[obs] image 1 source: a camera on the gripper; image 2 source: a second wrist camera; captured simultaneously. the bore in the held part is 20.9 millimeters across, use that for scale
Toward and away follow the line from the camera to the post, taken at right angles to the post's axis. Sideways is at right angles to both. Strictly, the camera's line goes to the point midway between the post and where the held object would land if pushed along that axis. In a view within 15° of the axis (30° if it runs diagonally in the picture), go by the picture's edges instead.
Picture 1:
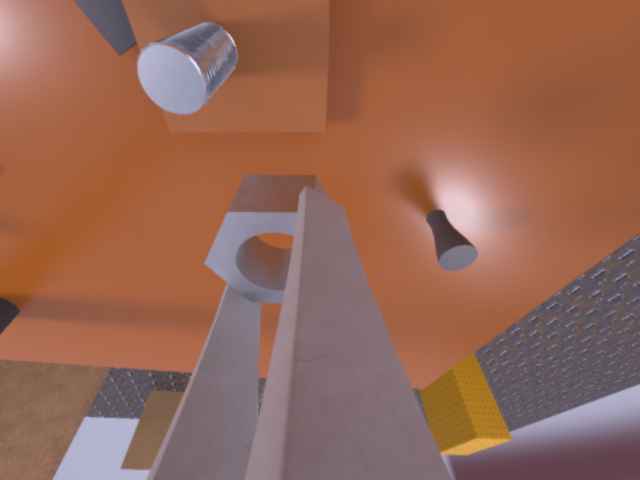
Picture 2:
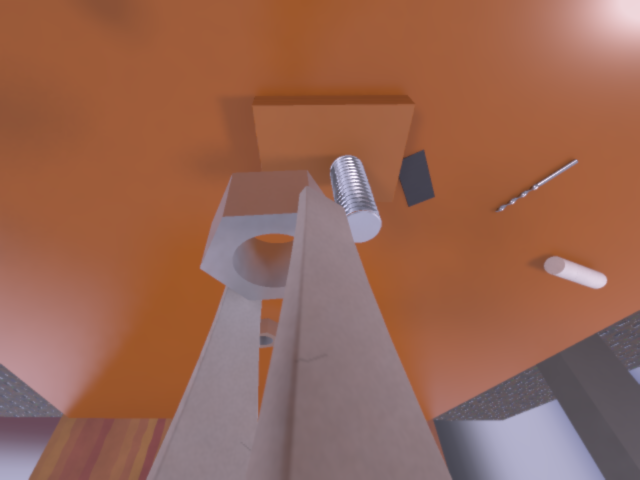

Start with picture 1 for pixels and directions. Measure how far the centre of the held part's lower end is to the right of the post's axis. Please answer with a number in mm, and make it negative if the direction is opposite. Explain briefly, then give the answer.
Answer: Leading end at (284, 223), post at (171, 82)
Gap along the axis ≈ 28.9 mm
Pushed straight on, it lands at (289, 174)
Its miss has a component of 144.7 px to the right
Scale that way ≈ 3.26 px/mm
Offset = 144.7 / 3.26 = 44.4 mm
=> +44.4
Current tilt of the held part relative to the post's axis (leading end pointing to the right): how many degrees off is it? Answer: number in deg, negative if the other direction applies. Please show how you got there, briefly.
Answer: Leading end at (284, 223)
10 mm back along its center line: (280, 245)
If it were straight, that would be at (282, 246)
The difference has a component of 1.8 px to the left
At about 3.55 px/mm, that's 1.8 / 3.55 = 0.5 mm
Its tail end leans asin(0.5 / 10) = 3° that way, so its leading end points to the right
=> +3
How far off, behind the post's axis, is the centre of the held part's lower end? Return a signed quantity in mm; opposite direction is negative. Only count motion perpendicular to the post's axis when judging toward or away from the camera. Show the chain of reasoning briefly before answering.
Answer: Picture 1: leading end at (284, 223), post at (171, 82)
Picture 2: leading end at (276, 218), post at (360, 228)
Let g be the gap along the axis, d the offset away from picture 1's camera, and s the offset to the right in picture 1
s ≈ 44.3 mm
In picture 1 it looks -0.2 mm out along the axis: 0.45 g + 0.79 d - 0.43 s = -0.2
In picture 2 it looks -8.5 mm out along the axis: 0.68 g - 0.47 d - 0.56 s = -8.5
Solving: g = 29.0 mm, d = 7.3 mm
=> +7.3
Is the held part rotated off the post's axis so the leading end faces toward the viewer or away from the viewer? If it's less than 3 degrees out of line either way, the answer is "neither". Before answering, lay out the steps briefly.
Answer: Leading end at (284, 223)
10 mm back along its center line: (280, 245)
If it were straight, that would be at (282, 246)
The difference has a component of 0.1 px toward the viewer
At about 2.86 px/mm, that's 0.1 / 2.86 = 0.0 mm
Its tail end leans asin(0.0 / 10) = 0° that way
=> neither
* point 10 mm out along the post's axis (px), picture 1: (158, 91)
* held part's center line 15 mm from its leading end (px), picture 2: (275, 257)
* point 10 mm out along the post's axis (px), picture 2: (364, 243)
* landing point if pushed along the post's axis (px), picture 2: (281, 168)
